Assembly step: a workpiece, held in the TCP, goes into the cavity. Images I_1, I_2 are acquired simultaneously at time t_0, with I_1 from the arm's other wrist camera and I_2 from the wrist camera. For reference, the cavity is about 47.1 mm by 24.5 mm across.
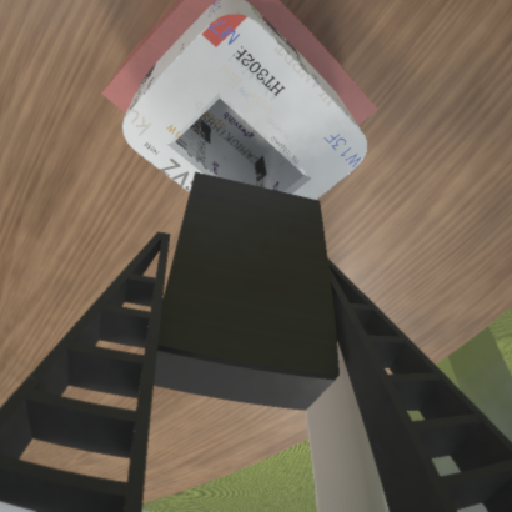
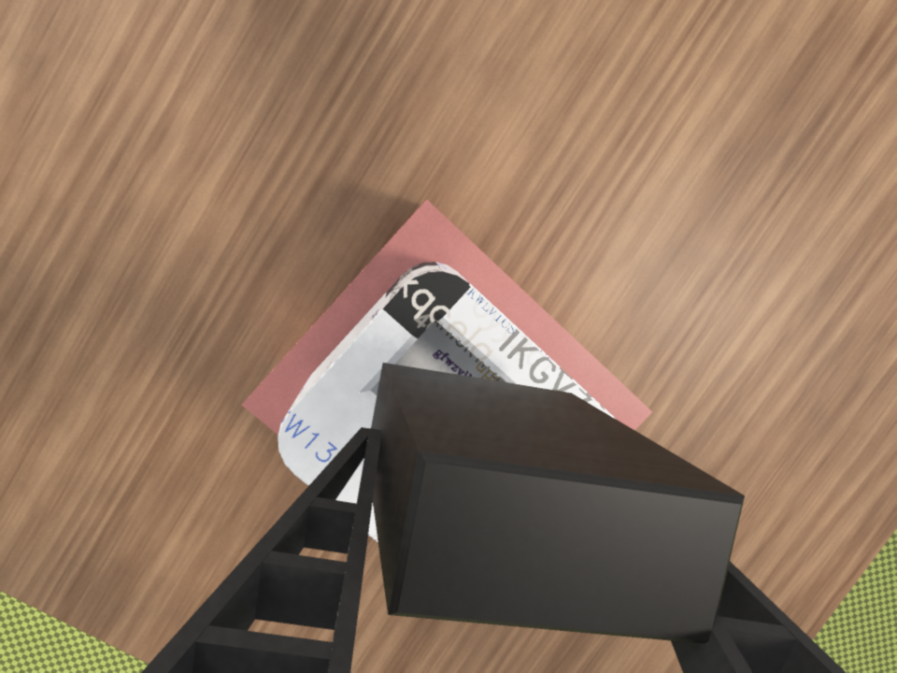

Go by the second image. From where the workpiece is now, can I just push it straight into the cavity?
Not yet. Swing the workpiece's back end 6° left, pivoting on its tip. Turn it 32° clockwise, as seen from its back end. Move the workpiece 6.0 mm away from the camera. Then slide it straight in.
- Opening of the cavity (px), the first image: [241, 161]
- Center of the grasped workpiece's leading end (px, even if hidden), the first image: [251, 207]
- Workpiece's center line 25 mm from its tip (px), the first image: [247, 260]
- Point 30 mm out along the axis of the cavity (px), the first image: [246, 208]
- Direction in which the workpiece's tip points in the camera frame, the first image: [0.11, -0.57, 0.81]
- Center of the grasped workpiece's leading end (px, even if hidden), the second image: [470, 422]
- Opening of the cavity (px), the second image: [470, 417]
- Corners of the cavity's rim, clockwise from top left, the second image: [435, 321], [568, 441], [504, 508], [369, 392]
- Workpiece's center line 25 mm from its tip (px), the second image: [496, 455]
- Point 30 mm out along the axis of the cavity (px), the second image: [485, 458]
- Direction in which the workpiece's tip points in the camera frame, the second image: [-0.16, -0.12, 0.98]
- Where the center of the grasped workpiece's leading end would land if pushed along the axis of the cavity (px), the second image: [461, 396]
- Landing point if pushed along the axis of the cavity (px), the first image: [247, 173]

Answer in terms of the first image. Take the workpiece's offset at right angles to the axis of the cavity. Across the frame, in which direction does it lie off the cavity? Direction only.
right

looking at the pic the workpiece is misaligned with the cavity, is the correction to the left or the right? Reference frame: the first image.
to the left
